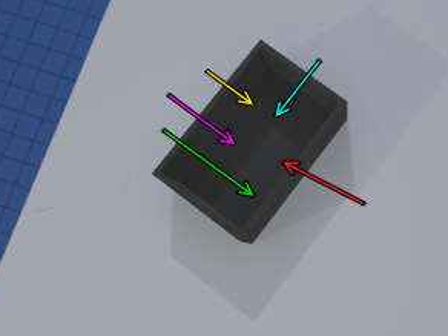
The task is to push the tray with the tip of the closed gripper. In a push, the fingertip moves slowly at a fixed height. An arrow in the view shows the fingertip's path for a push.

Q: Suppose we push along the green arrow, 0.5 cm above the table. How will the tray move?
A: It slides, and turns counterclockwise by about 50° (seen from above).
